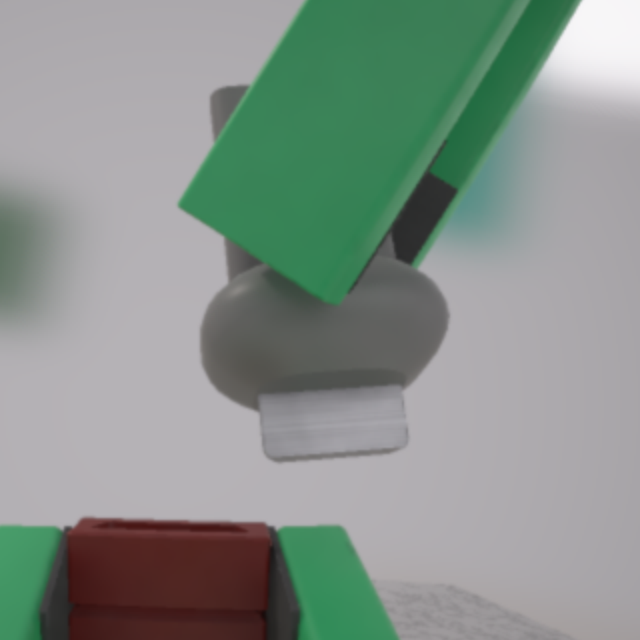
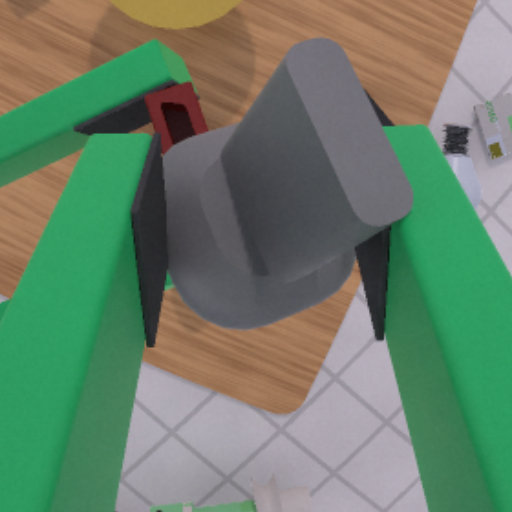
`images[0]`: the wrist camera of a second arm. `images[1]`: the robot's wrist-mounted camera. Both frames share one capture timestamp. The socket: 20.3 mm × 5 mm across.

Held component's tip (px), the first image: (335, 455)
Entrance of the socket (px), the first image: (170, 526)
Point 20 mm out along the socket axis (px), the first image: (173, 372)
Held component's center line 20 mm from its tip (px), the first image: (318, 313)
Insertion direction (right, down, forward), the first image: [-0.01, 1.00, 0.05]
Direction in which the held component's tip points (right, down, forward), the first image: [0.06, 0.96, -0.28]
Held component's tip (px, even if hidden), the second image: (229, 244)
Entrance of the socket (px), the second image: (186, 146)
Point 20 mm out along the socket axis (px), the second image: (176, 128)
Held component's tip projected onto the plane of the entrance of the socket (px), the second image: (231, 245)
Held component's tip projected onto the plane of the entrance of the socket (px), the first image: (333, 527)

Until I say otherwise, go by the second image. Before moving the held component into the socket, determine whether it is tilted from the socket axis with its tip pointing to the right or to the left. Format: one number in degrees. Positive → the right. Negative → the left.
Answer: -16

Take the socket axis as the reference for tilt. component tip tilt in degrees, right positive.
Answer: -16

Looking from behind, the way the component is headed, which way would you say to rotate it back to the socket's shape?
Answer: Clockwise.

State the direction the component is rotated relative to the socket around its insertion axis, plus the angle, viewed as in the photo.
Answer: counterclockwise, 3°

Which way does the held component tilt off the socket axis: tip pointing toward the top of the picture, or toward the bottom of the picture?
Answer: Down

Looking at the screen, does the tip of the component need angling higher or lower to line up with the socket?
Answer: Higher

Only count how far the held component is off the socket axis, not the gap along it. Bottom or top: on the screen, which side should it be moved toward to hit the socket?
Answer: top

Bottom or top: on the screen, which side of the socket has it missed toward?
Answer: bottom

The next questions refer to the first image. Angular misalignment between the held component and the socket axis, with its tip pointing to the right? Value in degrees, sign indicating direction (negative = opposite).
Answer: 6

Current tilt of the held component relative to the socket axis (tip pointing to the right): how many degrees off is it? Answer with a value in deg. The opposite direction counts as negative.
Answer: 6

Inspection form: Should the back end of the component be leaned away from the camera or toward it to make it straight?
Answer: The back end should be leaned 19° toward the camera.

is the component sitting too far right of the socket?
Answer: yes

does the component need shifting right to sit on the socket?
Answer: no
